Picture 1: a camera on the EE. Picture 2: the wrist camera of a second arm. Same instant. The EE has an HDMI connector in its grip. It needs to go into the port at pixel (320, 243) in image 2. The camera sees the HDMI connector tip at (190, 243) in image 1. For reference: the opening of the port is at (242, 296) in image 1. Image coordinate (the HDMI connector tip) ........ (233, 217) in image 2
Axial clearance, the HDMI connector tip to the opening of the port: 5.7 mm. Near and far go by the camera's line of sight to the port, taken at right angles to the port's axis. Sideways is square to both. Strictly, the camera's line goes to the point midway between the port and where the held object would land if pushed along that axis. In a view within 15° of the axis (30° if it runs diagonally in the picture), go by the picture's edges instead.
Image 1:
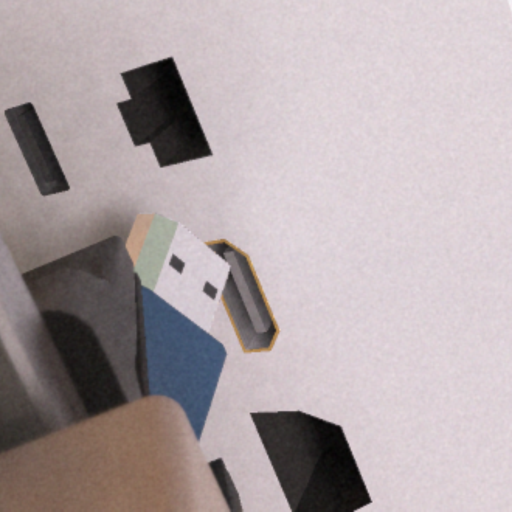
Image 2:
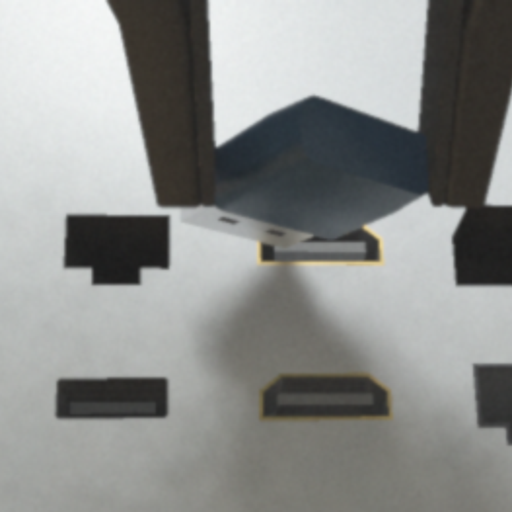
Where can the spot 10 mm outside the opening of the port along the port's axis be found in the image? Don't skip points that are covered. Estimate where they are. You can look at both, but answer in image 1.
(210, 342)
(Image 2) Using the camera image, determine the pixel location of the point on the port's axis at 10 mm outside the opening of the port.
(324, 197)
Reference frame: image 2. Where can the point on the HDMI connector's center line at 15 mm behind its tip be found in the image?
(306, 180)
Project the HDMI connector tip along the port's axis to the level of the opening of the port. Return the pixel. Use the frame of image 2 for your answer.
(235, 243)
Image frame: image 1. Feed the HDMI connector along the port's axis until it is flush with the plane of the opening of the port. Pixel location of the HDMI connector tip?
(210, 220)
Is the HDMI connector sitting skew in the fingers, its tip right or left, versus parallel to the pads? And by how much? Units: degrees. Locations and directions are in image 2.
31.4° left
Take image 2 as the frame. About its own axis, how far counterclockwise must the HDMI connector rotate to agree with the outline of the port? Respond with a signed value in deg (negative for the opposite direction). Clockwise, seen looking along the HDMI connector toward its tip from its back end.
-1.0
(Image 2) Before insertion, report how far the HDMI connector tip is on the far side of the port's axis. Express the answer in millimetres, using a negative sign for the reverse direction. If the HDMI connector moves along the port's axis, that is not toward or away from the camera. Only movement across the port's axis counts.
-0.4
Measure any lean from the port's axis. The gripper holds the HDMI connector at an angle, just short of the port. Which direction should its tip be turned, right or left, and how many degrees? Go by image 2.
Right, 32.1 degrees
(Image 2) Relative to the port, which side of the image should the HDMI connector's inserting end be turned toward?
Right
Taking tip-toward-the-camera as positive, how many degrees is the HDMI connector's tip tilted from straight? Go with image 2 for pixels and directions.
-13.0 degrees
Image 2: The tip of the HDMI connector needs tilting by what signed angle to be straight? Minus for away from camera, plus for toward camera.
+13.0°
